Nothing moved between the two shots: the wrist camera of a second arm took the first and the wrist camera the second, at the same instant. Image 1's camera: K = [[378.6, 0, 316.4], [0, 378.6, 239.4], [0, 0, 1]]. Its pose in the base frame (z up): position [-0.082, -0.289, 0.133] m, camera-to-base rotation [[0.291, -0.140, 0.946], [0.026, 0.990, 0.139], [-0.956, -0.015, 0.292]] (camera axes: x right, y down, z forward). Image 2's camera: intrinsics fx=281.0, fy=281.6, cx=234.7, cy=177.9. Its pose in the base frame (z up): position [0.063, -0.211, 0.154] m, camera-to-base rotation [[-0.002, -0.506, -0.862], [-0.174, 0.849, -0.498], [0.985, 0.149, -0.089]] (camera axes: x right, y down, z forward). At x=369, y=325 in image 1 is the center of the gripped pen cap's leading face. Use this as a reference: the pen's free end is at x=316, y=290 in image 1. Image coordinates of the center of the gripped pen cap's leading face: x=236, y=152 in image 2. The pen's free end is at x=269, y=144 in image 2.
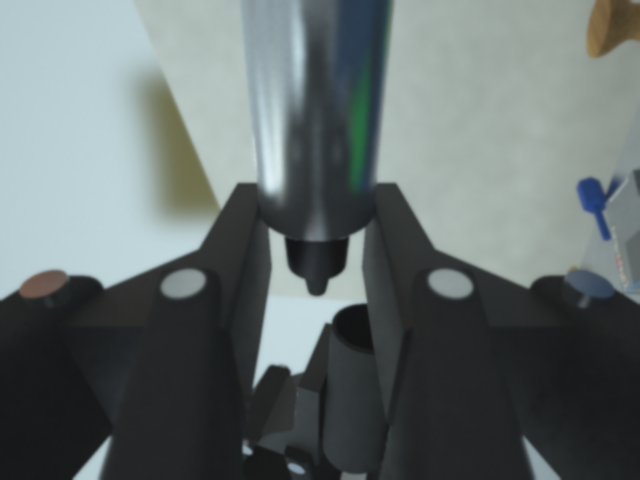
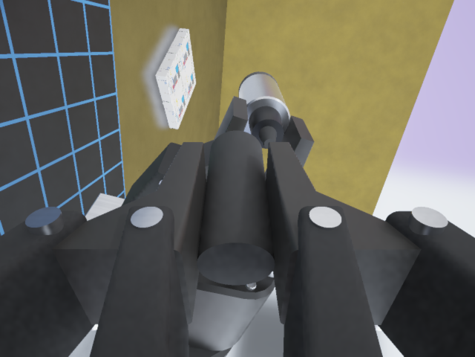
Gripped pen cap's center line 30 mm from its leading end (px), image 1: x=356, y=420
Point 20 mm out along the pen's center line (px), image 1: x=316, y=353
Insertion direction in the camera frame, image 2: [0.00, -0.56, 0.83]
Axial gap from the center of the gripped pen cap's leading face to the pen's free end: 7.7 mm
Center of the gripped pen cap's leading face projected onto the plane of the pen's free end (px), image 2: x=236, y=140
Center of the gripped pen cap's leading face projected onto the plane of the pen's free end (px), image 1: x=372, y=298
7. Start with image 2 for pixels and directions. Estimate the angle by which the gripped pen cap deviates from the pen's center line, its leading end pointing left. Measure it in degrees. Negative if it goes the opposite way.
-1
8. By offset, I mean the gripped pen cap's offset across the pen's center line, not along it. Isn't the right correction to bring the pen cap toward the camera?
No
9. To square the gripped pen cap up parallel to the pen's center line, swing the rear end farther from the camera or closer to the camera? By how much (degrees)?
Closer, 8 degrees
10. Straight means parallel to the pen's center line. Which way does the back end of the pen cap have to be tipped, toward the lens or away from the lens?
Toward the lens
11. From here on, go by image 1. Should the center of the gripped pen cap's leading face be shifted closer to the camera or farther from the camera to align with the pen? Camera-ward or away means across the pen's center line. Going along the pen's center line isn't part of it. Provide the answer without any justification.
Farther
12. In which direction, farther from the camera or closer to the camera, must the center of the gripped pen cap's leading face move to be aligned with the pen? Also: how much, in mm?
Farther, 1.4 mm
